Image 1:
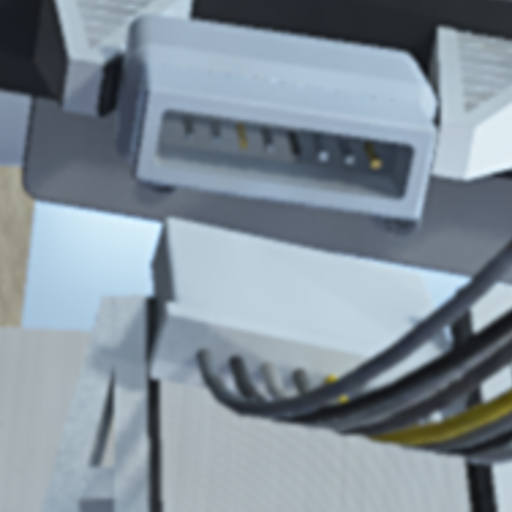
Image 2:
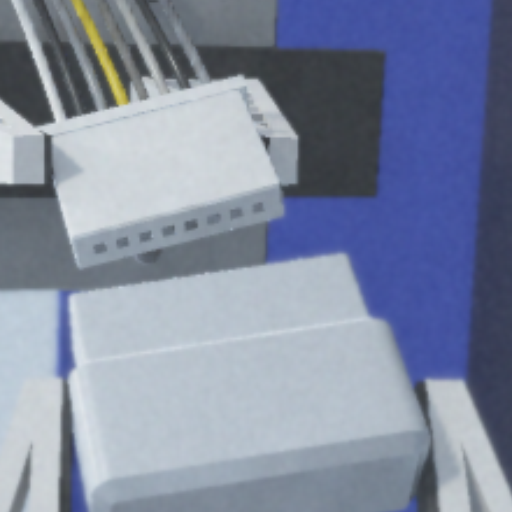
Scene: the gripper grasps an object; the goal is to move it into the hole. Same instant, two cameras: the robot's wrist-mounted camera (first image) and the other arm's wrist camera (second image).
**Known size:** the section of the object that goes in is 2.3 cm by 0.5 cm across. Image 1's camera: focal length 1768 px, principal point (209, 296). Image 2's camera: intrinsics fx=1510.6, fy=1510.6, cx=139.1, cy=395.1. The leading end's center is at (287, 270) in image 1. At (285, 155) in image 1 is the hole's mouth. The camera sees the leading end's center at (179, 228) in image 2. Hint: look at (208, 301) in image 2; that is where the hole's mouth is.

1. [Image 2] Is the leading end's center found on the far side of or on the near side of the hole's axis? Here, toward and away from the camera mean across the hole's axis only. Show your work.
Image 2: leading end at (179, 228), hole at (208, 301)
Image 1: leading end at (287, 270), hole at (285, 155)
Let g be the gap along the axis, d the offset away from image 2's camera, and s the offset to the right in image 2
s ≈ -0.9 mm
In image 2 it looks 8.3 mm out along the axis: 0.78 g - 0.63 d = 8.3
In image 1 it looks 9.4 mm out along the axis: 0.31 g + 0.77 d - 0.56 s = 9.4
Solving: g = 15.1 mm, d = 5.5 mm
Answer: Far side
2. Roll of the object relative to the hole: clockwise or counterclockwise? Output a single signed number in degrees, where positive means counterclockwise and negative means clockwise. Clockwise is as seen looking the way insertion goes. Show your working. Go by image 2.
Across its leading end, its midline runs from (75, 255) to (283, 201)
Matched to the hole, that would run from (73, 246) to (283, 209)
So it's rolled about 6° clockwise
Answer: -6
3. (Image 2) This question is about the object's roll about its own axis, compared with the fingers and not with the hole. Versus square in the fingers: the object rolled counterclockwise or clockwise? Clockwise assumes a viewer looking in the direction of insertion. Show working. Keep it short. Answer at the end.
Across its leading end, its midline runs from (75, 255) to (283, 201)
Square in the fingers, that would run from (74, 231) to (281, 224)
So it's rolled about 16° clockwise
Answer: Clockwise
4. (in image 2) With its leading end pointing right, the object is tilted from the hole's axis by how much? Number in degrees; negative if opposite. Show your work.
Leading end at (179, 228)
10 mm back along its center line: (158, 168)
If it were straight, that would be at (162, 162)
The difference has a component of 5.1 px left
At about 9.06 px/mm, that's 5.1 / 9.06 = 0.6 mm
Its tail end leans asin(0.6 / 10) = 3° that way, so its leading end points right
Answer: 3
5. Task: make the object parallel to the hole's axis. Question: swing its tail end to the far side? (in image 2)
No
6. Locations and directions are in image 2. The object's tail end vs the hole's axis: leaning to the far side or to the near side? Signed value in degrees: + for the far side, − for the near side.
4
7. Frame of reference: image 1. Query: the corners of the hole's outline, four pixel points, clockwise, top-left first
(162, 107), (416, 145), (404, 201), (153, 165)
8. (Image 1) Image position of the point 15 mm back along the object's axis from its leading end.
(309, 355)
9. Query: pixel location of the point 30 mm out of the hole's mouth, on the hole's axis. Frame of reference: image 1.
(319, 274)
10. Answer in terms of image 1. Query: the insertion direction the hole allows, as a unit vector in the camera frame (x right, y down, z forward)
[-0.05, -0.38, 0.93]
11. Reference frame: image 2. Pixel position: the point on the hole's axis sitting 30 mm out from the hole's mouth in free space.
(151, 94)
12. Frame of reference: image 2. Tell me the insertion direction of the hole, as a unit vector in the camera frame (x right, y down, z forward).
[0.18, 0.79, -0.59]
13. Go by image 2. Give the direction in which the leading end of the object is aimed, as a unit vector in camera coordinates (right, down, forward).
[0.22, 0.73, -0.64]
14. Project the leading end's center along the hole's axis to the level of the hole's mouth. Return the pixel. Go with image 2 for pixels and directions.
(208, 336)
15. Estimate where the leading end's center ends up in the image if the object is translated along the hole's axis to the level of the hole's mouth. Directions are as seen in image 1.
(272, 211)
